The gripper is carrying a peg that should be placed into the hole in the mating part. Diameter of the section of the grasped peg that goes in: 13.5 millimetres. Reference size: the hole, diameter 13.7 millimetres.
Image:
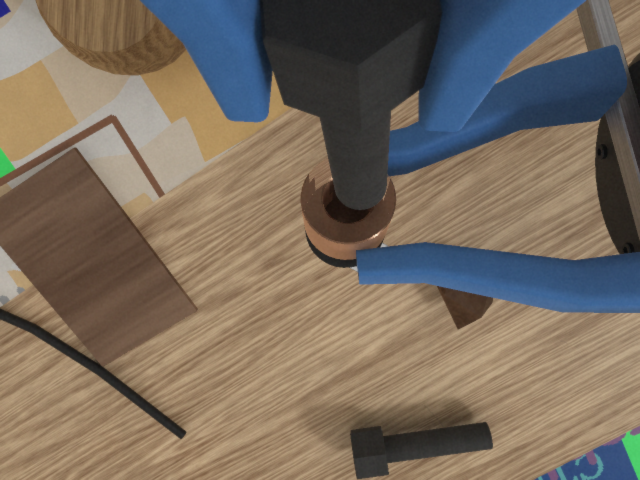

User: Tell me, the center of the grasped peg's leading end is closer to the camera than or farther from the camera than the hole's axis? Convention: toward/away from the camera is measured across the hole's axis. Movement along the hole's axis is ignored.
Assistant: farther
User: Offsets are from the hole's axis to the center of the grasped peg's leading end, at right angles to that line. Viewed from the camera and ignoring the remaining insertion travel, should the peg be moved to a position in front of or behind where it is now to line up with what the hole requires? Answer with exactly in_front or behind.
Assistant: in_front
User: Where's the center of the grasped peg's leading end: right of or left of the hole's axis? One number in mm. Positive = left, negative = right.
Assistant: -3
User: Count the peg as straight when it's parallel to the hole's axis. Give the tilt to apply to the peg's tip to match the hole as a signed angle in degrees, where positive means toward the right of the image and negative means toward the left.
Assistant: -5°
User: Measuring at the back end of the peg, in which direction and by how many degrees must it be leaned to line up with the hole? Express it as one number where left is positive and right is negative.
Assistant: -5°
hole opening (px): [348, 197]
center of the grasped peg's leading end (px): [360, 184]
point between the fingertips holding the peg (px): [345, 78]
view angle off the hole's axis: 19°
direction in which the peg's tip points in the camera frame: [0.10, 0.26, 0.96]
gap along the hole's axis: 5 mm
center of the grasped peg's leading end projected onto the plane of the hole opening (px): [359, 191]
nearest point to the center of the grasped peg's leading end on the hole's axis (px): [349, 191]
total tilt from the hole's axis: 5°
